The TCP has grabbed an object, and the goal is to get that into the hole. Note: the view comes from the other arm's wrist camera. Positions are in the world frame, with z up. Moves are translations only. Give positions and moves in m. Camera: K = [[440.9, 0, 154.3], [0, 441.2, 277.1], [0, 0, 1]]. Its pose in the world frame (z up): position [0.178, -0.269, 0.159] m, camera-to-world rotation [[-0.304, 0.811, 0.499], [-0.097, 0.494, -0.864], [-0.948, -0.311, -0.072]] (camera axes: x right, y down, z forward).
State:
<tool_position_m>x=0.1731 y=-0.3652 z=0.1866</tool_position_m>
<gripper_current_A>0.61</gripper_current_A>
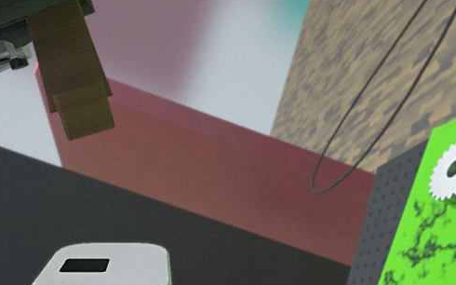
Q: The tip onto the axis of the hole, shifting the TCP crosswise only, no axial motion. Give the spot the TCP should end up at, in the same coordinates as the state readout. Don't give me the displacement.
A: x=0.1737 y=-0.3641 z=0.1889
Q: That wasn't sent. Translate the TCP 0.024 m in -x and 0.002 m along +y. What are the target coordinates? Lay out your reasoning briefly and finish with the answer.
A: Now at x=0.1731 y=-0.3652 z=0.1866
Move by x=-0.0240 y=0.0020 z=0.0000
x: 0.1731 - 0.0240 = 0.1491
y: -0.3652 + 0.0020 = -0.3632
z: 0.1866 + 0.0000 = 0.1866
So: x=0.1491 y=-0.3632 z=0.1866
